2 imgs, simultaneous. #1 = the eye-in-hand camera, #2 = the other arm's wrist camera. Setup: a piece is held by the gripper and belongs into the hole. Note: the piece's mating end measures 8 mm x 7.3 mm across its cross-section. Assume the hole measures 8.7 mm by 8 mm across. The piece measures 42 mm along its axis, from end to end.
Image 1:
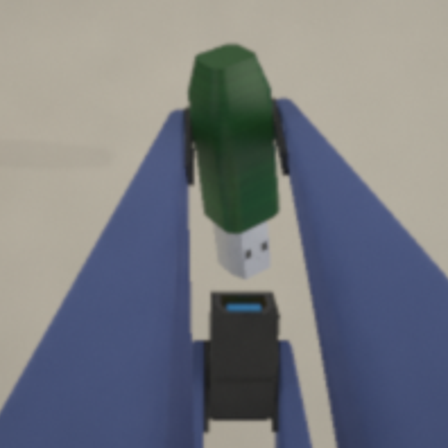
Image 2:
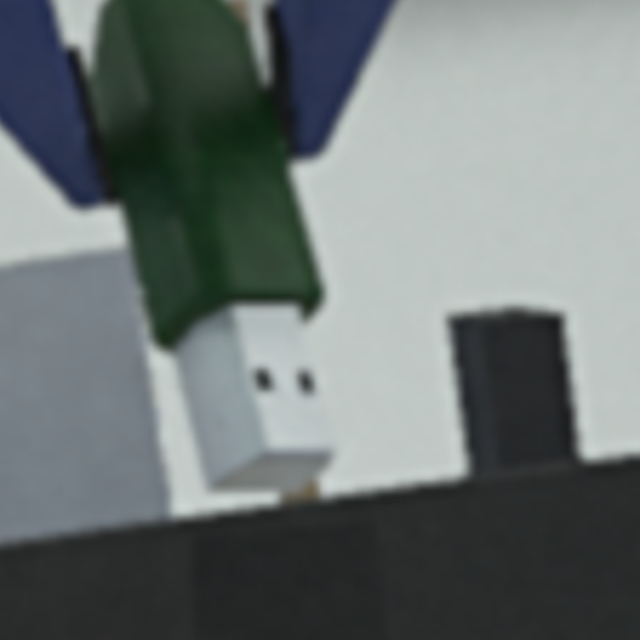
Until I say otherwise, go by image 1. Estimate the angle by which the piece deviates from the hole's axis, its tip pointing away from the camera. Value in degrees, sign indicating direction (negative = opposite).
20
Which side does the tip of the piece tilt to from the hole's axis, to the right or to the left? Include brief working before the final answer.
Tip at [247, 264]
30 mm back along its center line: [232, 124]
If it were straight, that would be at [253, 104]
The difference has a component of 19.4 px to the left
At about 5.88 px/mm, that's 19.4 / 5.88 = 3.3 mm
Its tail end leans asin(3.3 / 30) = 6° that way, so its tip points to the right
So: Right
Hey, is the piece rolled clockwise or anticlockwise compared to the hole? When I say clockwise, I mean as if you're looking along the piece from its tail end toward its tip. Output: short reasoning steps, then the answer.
Across its tip, its midline runs from [229, 273] to [264, 255]
Matched to the hole, that would run from [225, 267] to [268, 262]
So it's rolled about 30° anticlockwise
So: Anticlockwise
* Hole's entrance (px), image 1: [244, 303]
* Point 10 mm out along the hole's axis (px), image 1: [246, 254]
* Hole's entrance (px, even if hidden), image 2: [287, 578]
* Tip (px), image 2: [278, 474]
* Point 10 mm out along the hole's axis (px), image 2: [276, 467]
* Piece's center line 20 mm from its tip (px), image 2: [216, 233]
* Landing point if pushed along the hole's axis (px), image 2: [287, 569]
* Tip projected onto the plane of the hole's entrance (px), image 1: [245, 305]
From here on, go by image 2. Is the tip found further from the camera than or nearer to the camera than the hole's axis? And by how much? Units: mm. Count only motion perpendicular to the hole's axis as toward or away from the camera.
Nearer, 1.1 mm
